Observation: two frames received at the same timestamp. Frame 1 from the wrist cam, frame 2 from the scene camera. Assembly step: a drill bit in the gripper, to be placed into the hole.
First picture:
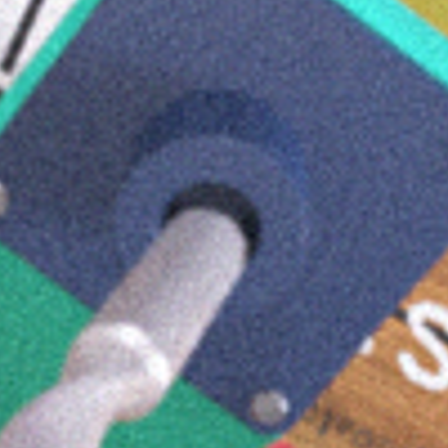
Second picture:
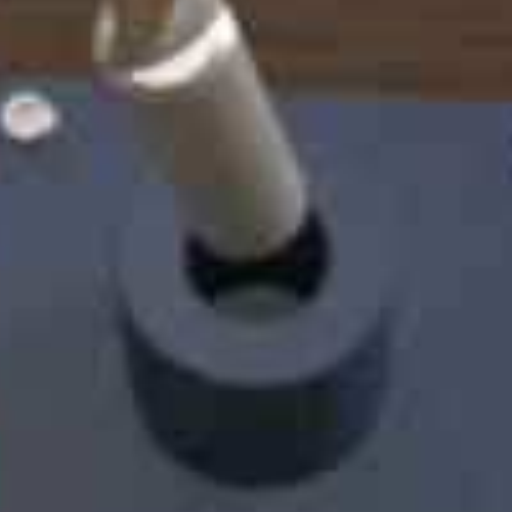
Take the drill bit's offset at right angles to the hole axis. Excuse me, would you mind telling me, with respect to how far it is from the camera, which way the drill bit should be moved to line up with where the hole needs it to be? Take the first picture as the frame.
Farther from the camera
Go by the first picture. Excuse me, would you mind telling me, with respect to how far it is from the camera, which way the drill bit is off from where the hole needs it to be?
Too near the camera
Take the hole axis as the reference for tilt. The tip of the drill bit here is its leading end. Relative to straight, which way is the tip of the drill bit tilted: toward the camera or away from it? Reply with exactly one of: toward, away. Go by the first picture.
toward
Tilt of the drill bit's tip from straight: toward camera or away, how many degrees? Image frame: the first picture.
Toward, 2°
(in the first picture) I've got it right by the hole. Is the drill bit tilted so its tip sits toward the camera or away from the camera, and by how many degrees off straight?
Tip toward the camera, 2°
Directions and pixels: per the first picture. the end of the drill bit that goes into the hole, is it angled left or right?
right
